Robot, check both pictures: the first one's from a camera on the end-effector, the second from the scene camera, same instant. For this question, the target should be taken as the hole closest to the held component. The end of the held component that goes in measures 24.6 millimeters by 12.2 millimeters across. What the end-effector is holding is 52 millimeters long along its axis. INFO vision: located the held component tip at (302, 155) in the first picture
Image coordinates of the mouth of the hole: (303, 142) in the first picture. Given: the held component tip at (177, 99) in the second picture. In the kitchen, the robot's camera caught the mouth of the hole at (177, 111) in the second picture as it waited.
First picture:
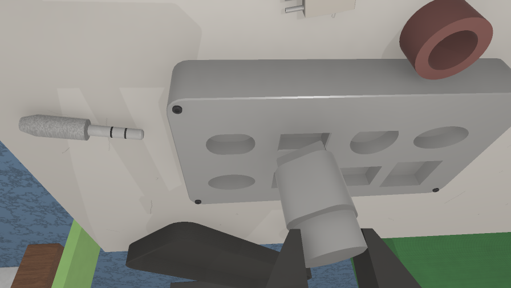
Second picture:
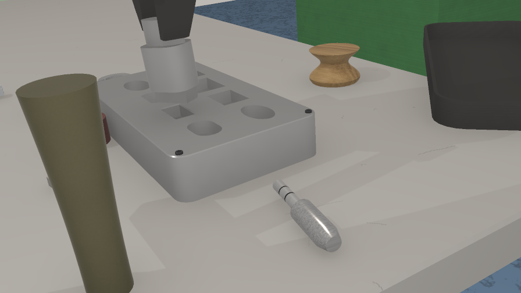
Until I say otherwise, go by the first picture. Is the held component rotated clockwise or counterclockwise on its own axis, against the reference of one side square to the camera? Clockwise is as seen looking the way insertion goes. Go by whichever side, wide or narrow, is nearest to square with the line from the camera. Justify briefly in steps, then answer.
Across its leading end, its midline runs from (281, 163) to (323, 146)
Square to the camera, that would run from (280, 161) to (324, 148)
So it's rolled about 10° counterclockwise
Answer: Counterclockwise

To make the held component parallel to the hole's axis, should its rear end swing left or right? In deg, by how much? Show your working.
Leading end at (302, 155)
50 mm back along its center line: (331, 252)
If it were straight, that would be at (324, 254)
The difference has a component of 7.3 px right
At about 2.5 px/mm, that's 7.3 / 2.5 = 2.9 mm
Its rear end leans asin(2.9 / 50) = 3° that way, so its leading end points left
Answer: Left, 3°

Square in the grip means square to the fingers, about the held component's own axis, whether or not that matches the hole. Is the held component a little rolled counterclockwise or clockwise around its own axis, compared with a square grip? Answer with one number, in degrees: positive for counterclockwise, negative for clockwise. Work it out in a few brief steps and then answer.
Across its leading end, its midline runs from (281, 163) to (323, 146)
Square in the fingers, that would run from (279, 156) to (323, 153)
So it's rolled about 30° counterclockwise
Answer: +30

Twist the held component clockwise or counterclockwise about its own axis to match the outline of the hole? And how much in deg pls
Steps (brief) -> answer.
Across its leading end, its midline runs from (281, 163) to (323, 146)
Matched to the hole, that would run from (279, 156) to (323, 153)
So it's rolled about 30° counterclockwise
Answer: Clockwise, 30°

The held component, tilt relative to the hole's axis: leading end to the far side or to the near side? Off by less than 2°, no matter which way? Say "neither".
neither

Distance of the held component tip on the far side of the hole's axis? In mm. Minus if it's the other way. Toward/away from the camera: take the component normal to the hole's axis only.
-0.8

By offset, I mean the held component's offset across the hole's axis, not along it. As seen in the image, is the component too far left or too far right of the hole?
Too far left

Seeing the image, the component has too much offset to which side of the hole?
The left
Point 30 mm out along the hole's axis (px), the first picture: (315, 192)
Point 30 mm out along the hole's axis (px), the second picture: (170, 66)
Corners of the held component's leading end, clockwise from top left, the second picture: (157, 102), (168, 96), (197, 97), (186, 103)
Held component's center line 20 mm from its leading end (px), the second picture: (171, 69)
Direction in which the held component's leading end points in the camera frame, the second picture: [0.13, 0.91, 0.39]
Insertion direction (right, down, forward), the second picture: [0.08, 0.90, 0.42]
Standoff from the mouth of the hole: 8.4 mm
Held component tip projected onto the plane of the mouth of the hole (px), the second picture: (179, 112)
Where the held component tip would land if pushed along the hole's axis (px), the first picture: (299, 142)

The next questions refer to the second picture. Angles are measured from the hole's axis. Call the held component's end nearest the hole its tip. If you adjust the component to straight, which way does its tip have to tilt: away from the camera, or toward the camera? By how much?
Away from the camera, 2 degrees

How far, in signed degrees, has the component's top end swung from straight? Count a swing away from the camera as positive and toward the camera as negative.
+2°
